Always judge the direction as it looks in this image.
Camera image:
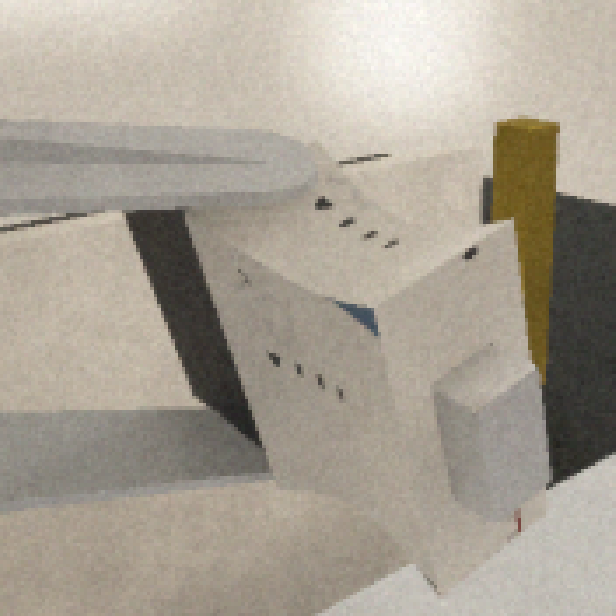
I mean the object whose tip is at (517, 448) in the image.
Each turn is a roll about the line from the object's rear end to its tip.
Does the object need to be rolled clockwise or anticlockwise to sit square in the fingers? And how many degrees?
clockwise, 9 degrees
